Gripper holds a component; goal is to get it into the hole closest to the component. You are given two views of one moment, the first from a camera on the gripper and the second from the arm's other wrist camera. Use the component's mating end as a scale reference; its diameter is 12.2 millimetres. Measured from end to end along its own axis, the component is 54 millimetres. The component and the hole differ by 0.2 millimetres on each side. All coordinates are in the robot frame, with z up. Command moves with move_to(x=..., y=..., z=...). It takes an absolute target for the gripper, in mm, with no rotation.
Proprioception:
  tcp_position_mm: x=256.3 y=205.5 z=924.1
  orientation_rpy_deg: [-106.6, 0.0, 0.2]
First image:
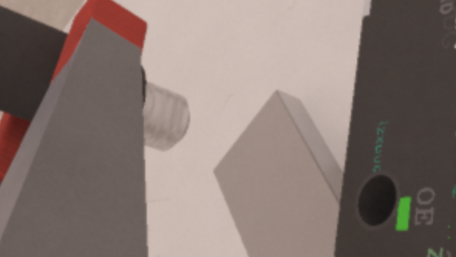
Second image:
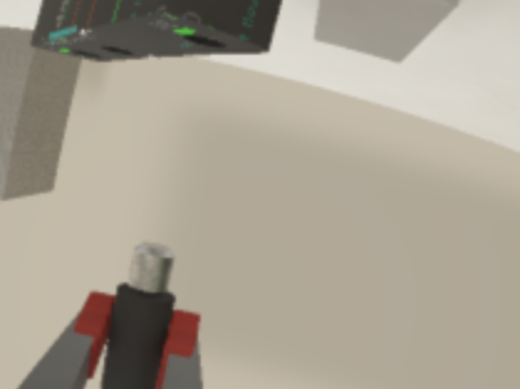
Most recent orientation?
[-106.6, 0.0, 0.2]
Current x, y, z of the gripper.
x=256.3 y=205.5 z=924.1
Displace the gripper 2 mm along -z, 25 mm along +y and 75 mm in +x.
move_to(x=331.3, y=230.5, z=922.1)
